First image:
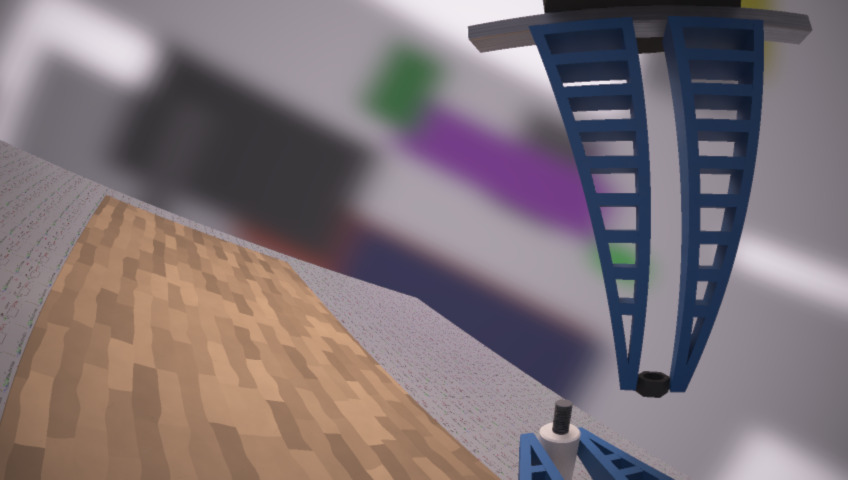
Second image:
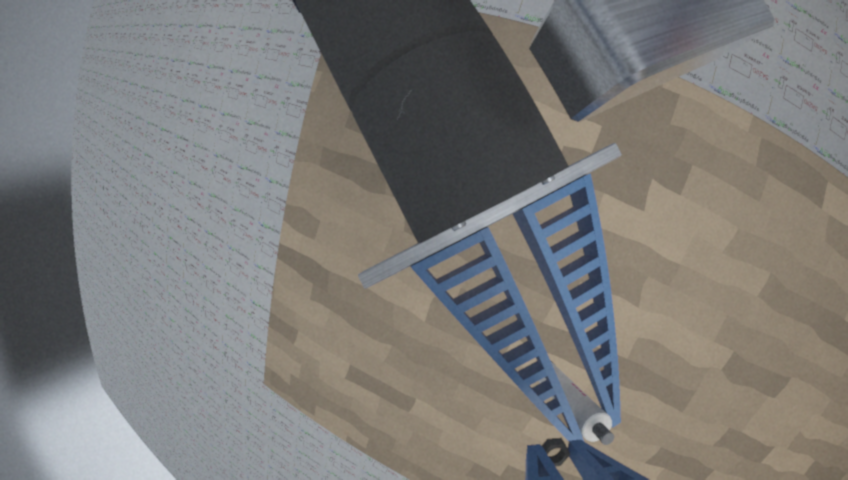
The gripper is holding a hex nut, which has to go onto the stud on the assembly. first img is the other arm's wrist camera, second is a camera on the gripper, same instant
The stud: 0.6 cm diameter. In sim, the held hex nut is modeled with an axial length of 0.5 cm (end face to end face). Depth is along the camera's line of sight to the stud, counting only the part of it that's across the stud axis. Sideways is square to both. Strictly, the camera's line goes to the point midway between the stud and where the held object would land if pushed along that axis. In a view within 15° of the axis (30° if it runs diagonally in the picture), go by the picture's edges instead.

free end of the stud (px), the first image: (564, 402)
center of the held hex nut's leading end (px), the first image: (650, 392)
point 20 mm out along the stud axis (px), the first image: (570, 345)
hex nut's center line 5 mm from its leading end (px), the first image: (653, 376)
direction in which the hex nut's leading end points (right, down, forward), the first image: [-0.03, 1.00, 0.00]
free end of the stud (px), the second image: (608, 439)
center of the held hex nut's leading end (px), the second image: (551, 448)
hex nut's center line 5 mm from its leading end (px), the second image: (555, 455)
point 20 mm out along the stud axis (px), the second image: (630, 463)
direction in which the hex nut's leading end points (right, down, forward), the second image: [0.02, -0.04, 1.00]
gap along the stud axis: 0.8 cm
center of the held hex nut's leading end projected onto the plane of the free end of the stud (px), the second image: (545, 438)
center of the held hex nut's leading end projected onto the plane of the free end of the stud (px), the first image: (646, 414)

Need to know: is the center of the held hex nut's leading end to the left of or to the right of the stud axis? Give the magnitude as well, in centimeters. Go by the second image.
left, 1.9 cm

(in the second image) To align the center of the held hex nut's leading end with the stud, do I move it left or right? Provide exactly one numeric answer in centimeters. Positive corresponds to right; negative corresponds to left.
1.9

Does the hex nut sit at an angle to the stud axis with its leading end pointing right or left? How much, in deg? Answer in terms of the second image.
right, 2 degrees

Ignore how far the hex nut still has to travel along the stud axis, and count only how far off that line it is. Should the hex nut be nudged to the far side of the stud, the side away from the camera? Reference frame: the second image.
Yes

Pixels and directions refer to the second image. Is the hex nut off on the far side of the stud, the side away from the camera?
No
